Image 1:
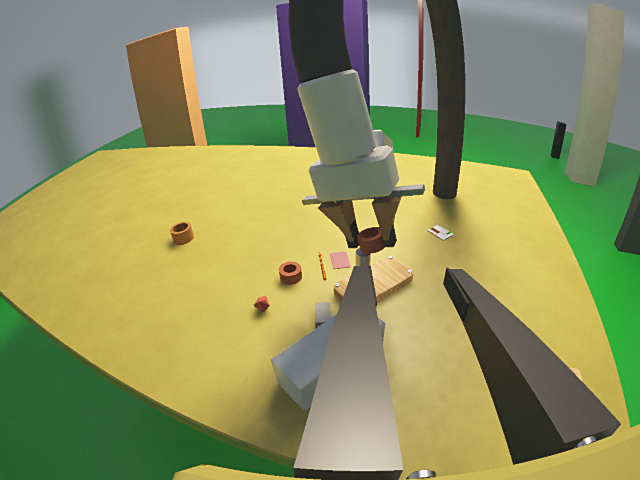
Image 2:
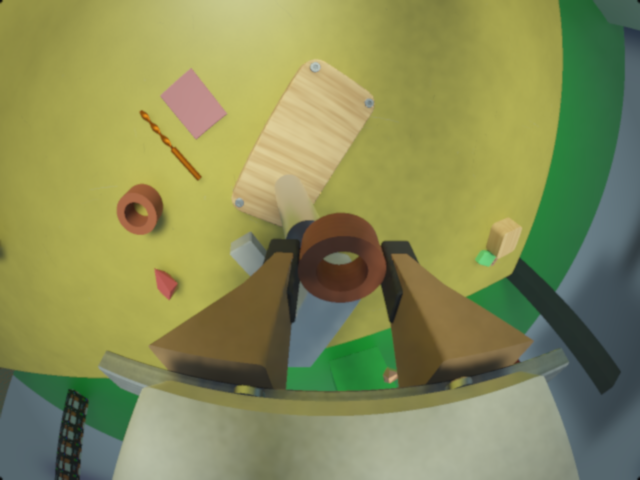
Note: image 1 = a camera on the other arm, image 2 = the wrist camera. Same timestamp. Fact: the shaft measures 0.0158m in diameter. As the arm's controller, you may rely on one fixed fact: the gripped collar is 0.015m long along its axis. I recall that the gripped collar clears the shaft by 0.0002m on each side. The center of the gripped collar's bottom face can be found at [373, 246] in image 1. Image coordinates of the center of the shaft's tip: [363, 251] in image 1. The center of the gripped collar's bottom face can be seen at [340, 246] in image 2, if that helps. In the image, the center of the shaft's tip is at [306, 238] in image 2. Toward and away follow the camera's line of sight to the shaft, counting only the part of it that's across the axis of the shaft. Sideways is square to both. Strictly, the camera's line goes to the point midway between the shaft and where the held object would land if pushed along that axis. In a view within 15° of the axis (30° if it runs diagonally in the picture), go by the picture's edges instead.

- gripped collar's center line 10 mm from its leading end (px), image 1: [371, 237]
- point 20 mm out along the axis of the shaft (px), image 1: [363, 235]
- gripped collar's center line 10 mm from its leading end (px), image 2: [341, 264]
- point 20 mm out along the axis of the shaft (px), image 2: [319, 272]
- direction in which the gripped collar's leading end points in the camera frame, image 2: [0.02, -0.55, 0.84]
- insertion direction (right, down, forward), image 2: [-0.24, -0.55, 0.80]
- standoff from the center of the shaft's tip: 9 mm
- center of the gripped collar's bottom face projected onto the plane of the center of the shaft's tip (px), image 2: [332, 233]
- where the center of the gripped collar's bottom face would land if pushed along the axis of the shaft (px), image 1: [373, 253]

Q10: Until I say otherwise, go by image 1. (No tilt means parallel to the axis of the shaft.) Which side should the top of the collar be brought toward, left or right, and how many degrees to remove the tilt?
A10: Right, 14°

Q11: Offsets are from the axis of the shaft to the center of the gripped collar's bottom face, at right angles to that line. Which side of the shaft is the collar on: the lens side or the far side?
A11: the lens side

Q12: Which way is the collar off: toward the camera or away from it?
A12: Toward the camera, 2 mm.

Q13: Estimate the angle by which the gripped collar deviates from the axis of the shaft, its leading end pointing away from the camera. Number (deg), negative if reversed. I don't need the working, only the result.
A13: -6

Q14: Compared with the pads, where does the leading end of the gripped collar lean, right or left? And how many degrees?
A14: 0°
